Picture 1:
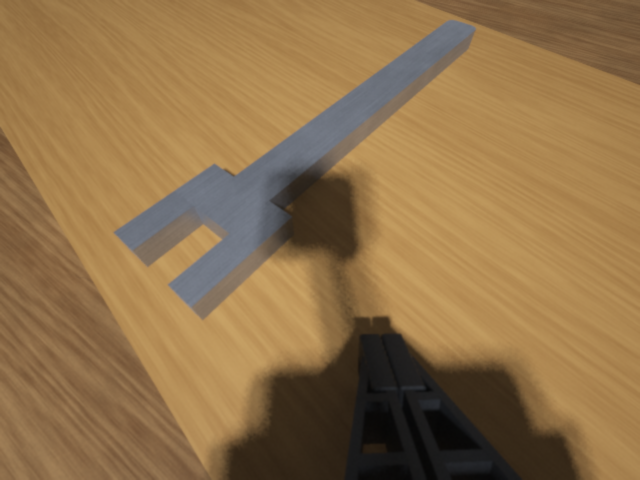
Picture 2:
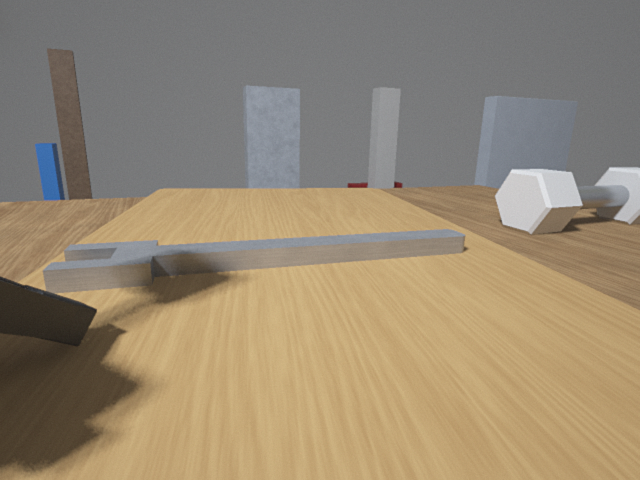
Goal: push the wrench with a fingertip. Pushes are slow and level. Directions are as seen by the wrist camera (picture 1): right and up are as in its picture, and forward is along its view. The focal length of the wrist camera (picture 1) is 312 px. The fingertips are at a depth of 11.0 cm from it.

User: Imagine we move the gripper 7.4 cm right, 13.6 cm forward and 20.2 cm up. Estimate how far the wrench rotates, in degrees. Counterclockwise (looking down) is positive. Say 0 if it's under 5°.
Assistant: 8
